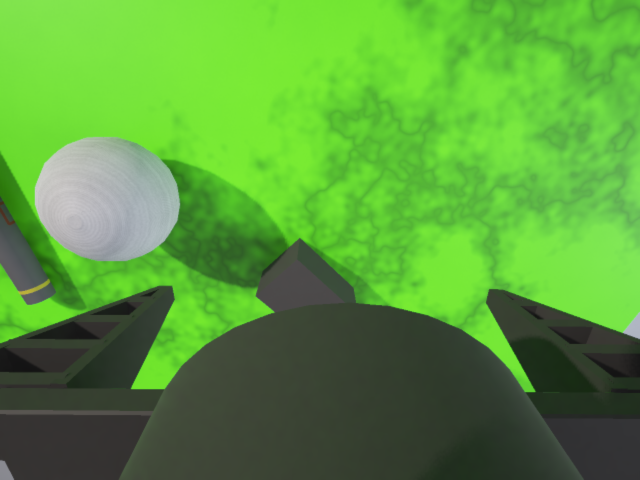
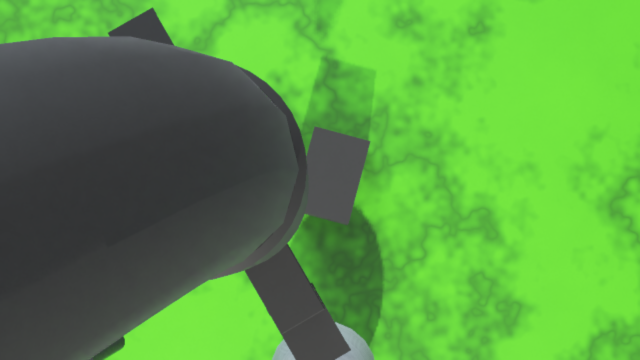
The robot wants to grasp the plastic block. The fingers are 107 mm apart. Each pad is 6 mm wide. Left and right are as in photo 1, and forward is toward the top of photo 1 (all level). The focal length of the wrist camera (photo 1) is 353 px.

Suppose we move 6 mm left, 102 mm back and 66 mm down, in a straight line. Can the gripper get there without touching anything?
Yes.
